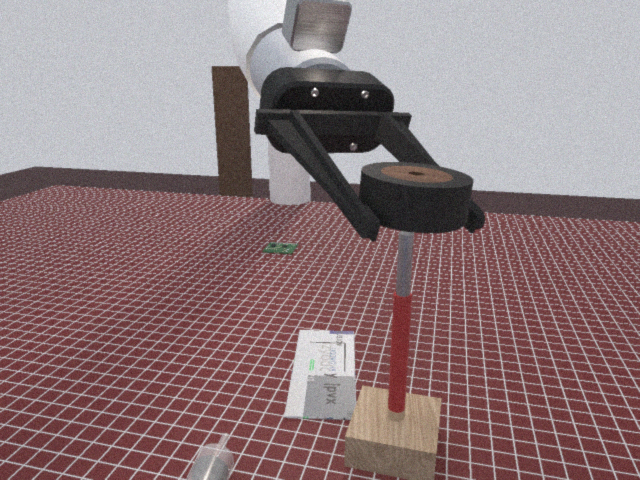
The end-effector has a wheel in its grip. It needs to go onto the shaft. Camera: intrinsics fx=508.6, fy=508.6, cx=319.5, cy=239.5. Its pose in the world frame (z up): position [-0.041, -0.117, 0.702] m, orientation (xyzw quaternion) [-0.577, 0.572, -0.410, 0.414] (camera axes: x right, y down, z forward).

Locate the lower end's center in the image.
[410, 215]
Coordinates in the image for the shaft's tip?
[406, 233]
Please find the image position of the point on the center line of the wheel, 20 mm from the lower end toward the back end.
[416, 175]
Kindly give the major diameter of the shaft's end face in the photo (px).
15 px
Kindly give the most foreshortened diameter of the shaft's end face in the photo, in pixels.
5 px
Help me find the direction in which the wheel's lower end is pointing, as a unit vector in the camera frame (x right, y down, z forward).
[-0.07, 0.94, 0.35]
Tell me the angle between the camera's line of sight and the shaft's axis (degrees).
72 degrees
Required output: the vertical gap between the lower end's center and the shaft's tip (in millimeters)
9.6 mm
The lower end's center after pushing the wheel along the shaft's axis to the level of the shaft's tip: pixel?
[409, 234]
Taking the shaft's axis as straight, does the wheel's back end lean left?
no
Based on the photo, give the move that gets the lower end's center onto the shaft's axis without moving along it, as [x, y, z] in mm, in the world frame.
[2.0, 1.4, 0.0]
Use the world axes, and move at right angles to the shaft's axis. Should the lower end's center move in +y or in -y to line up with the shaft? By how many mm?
+y, 1.4 mm
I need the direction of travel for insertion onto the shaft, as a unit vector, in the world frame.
[0.00, 0.00, -1.00]
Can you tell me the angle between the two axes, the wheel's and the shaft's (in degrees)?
4 degrees
